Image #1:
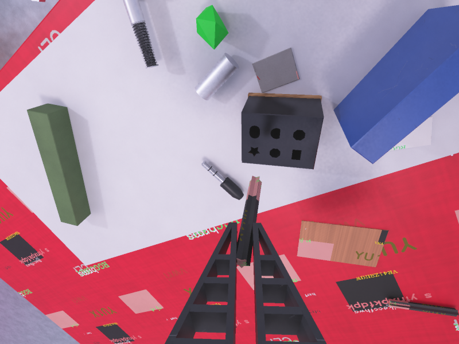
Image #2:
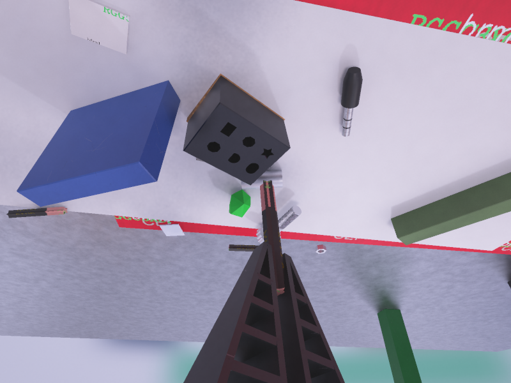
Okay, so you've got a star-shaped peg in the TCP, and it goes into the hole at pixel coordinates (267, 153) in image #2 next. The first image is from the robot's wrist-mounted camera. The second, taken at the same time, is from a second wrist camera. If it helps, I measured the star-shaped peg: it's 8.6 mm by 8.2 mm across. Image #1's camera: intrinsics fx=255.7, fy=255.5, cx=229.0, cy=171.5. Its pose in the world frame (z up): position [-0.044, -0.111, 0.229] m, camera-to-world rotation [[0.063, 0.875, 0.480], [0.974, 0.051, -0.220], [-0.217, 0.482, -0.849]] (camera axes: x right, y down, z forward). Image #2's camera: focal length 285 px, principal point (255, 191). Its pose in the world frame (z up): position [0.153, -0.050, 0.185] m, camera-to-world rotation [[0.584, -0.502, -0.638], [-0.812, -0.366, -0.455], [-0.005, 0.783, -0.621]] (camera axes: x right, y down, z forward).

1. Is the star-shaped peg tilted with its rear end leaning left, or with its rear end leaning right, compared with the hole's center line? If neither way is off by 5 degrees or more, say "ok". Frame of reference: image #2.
ok
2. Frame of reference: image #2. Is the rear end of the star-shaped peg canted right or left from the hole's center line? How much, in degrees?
Left, 1.2 degrees
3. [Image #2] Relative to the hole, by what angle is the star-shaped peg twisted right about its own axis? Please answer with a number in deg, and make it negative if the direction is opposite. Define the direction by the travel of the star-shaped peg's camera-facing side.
-0.1
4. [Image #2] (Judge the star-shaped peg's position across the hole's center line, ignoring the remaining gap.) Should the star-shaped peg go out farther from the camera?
Yes
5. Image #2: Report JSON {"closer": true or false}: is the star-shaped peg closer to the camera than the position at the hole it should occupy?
{"closer": true}
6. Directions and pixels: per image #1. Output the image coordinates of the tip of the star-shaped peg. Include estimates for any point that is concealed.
(255, 179)
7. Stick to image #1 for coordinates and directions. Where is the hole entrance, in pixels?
(254, 151)
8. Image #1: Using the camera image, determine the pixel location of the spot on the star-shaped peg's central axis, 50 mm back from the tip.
(246, 234)
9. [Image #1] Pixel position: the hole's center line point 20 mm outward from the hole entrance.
(250, 165)
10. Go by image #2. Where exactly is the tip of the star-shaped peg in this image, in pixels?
(266, 183)
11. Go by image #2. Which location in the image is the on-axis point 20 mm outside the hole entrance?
(270, 172)
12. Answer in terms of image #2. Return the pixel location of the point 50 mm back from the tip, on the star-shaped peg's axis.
(274, 255)
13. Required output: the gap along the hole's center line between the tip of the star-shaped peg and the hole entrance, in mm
35.5 mm
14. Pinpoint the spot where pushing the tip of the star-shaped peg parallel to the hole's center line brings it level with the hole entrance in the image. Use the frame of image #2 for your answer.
(262, 147)
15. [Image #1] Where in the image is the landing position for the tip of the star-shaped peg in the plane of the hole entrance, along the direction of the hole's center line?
(261, 153)
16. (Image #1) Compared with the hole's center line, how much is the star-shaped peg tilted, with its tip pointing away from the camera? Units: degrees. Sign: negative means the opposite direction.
+0.4
